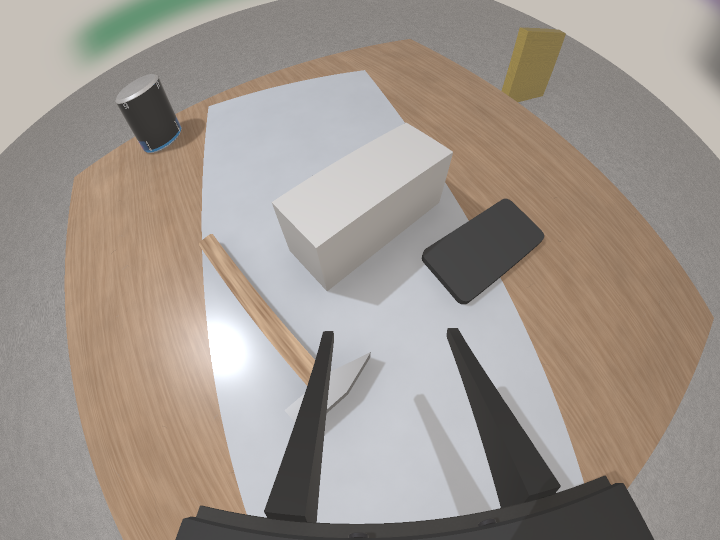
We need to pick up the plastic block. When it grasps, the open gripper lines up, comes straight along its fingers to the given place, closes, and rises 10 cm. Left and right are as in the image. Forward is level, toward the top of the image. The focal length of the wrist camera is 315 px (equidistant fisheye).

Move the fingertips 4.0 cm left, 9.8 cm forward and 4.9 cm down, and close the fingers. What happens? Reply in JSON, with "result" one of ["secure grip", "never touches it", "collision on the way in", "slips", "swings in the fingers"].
{"result": "collision on the way in"}

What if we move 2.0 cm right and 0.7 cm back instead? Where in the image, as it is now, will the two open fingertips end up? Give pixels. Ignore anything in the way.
(371, 347) and (481, 342)

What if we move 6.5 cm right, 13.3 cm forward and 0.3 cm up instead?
(426, 160) and (500, 164)

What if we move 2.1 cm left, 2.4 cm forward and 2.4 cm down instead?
(306, 309) and (402, 308)

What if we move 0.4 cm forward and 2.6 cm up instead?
(329, 311) and (459, 308)

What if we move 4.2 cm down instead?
(339, 352) and (431, 350)

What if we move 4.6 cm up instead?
(323, 302) and (472, 299)

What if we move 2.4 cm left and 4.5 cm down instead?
(305, 352) and (396, 352)

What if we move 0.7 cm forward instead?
(334, 323) and (445, 320)
